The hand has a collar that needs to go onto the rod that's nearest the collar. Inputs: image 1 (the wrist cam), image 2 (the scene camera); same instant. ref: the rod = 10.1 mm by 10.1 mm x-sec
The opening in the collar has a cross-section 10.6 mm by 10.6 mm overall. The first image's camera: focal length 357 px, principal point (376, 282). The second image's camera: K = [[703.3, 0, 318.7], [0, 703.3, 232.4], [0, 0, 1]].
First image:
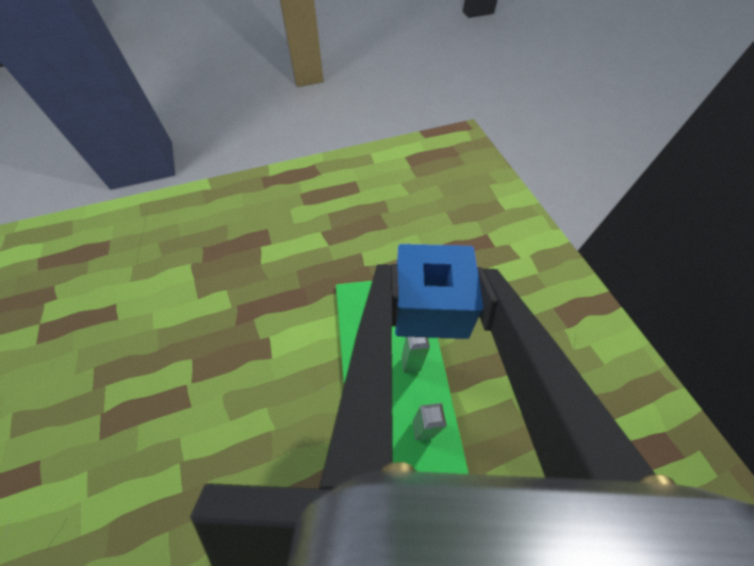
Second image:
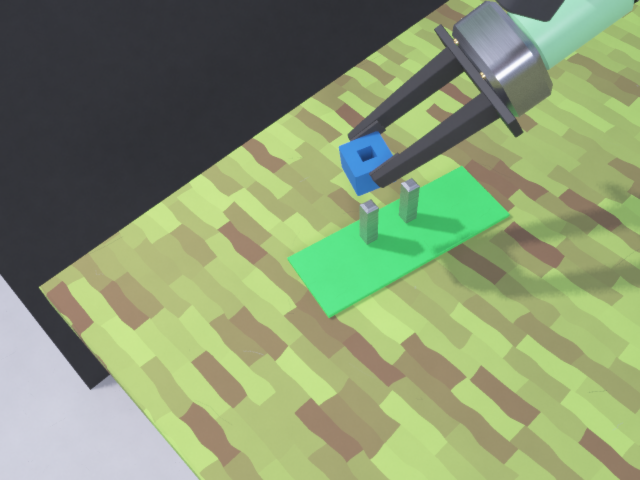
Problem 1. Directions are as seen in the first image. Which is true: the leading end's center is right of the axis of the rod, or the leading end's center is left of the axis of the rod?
right

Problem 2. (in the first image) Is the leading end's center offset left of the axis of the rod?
no

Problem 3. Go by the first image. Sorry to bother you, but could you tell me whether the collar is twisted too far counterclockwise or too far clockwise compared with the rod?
Clockwise

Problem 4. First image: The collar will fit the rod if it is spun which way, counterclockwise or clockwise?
counterclockwise

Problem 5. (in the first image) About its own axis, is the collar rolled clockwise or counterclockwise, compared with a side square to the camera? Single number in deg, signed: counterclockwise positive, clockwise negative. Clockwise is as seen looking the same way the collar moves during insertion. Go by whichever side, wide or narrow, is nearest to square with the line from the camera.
13

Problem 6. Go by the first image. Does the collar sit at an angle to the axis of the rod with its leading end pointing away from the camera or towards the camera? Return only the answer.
towards

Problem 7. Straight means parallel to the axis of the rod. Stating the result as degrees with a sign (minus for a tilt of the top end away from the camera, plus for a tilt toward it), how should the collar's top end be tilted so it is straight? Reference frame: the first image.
+5°
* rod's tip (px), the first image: (418, 337)
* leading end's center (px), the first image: (430, 306)
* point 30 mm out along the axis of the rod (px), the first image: (426, 310)
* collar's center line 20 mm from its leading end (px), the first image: (437, 277)
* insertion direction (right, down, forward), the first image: [-0.01, 0.51, 0.86]
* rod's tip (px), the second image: (369, 204)
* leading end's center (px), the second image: (368, 173)
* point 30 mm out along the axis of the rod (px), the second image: (369, 178)
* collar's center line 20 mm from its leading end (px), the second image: (367, 155)
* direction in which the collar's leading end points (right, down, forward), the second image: [0.12, 0.53, 0.84]
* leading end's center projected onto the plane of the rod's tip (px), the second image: (368, 203)
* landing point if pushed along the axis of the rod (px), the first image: (421, 337)
